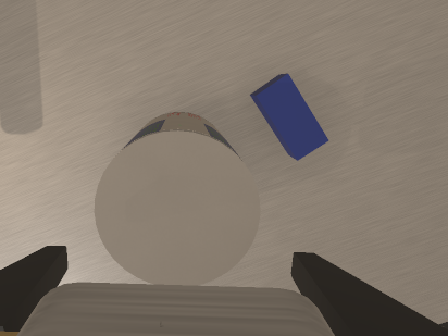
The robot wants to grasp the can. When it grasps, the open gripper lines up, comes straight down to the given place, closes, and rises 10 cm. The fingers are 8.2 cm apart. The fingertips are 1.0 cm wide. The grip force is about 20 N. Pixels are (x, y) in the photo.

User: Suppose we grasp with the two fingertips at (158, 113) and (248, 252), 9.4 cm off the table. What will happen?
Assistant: It's held firmly, and lifts cleanly.
